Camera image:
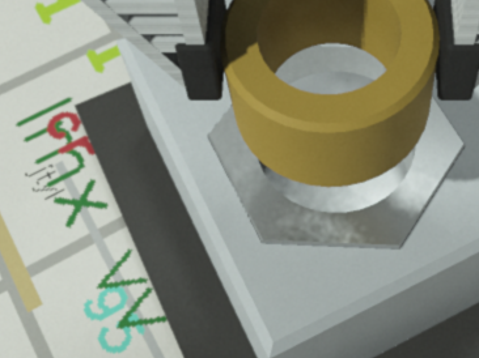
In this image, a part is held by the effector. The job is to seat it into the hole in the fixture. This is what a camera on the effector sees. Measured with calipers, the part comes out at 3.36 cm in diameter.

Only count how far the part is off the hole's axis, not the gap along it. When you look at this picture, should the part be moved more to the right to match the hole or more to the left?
right
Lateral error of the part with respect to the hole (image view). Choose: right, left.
Left
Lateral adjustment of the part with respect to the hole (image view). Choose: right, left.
Right
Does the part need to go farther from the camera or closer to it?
Farther from the camera, by 11.5 mm.
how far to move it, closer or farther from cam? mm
farther, 11.5 mm
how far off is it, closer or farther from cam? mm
closer, 11.5 mm
